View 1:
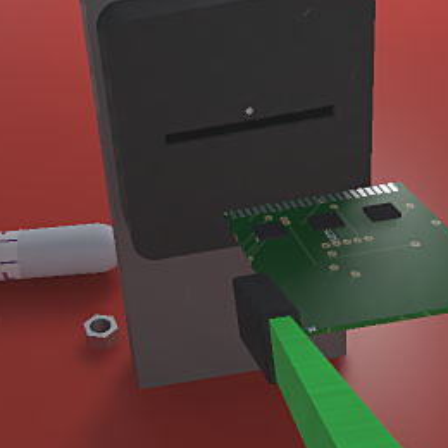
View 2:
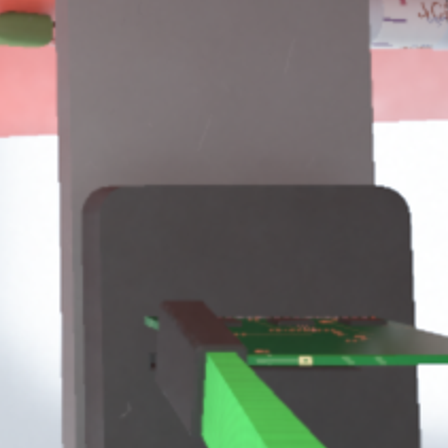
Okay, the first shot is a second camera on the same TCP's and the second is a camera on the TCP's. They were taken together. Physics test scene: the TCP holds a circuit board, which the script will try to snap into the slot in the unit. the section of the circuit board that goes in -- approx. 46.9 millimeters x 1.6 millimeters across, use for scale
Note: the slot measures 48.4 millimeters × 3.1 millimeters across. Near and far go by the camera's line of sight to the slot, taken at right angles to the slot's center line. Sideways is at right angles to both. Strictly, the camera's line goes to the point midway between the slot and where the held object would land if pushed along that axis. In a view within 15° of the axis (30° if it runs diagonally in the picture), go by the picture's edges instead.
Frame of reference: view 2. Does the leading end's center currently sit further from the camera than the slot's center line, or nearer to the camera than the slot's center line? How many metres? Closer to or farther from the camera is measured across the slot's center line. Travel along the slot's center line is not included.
0.012 m nearer

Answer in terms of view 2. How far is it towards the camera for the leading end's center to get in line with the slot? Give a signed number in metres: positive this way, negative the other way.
-0.012

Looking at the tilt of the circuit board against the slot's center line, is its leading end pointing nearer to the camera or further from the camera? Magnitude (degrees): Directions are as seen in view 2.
0°

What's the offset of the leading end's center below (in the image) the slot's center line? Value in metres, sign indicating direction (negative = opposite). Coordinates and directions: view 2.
-0.009

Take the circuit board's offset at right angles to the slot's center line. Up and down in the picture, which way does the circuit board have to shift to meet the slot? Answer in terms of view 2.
Down
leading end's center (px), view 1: (311, 199)
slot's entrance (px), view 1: (249, 125)
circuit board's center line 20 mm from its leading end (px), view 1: (344, 241)
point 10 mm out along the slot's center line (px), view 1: (261, 140)
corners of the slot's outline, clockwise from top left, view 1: (165, 135), (333, 106), (333, 115), (166, 145)
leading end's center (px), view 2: (257, 319)
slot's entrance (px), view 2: (255, 361)
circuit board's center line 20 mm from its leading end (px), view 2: (298, 333)
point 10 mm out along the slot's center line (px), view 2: (272, 369)
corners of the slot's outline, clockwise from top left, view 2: (150, 354), (359, 354), (359, 367), (151, 368)
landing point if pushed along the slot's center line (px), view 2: (218, 306)
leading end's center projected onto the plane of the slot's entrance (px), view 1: (279, 158)
